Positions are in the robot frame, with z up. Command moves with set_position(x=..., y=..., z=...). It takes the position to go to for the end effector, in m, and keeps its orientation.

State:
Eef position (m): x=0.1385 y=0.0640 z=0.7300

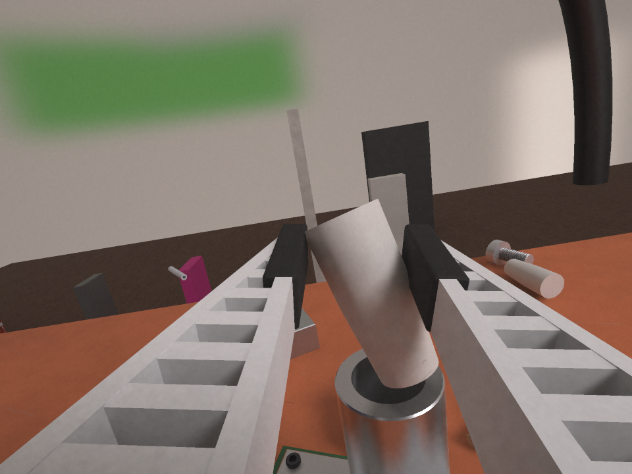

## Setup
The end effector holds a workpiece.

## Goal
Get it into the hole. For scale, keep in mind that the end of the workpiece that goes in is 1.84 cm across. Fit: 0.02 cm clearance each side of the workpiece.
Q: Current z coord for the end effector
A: 0.7300 m
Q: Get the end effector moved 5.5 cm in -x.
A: set_position(x=0.0835, y=0.0640, z=0.7300)
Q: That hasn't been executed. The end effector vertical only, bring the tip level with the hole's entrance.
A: set_position(x=0.1385, y=0.0640, z=0.7263)
